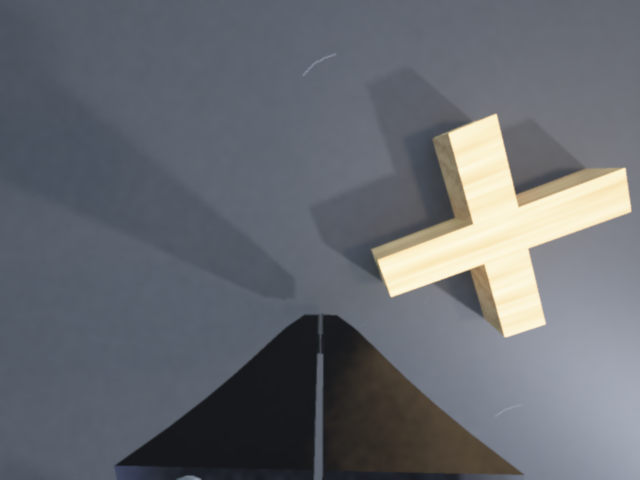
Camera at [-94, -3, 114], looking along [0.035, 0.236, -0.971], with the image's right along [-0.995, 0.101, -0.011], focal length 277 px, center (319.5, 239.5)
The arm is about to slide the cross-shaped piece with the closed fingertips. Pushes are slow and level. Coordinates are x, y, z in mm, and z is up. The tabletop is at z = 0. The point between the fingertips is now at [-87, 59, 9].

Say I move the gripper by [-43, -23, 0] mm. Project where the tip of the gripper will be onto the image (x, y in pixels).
[422, 261]

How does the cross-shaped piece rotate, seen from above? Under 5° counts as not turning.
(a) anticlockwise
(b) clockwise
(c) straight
c

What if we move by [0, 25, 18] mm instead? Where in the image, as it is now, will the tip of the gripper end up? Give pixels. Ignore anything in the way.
[326, 405]
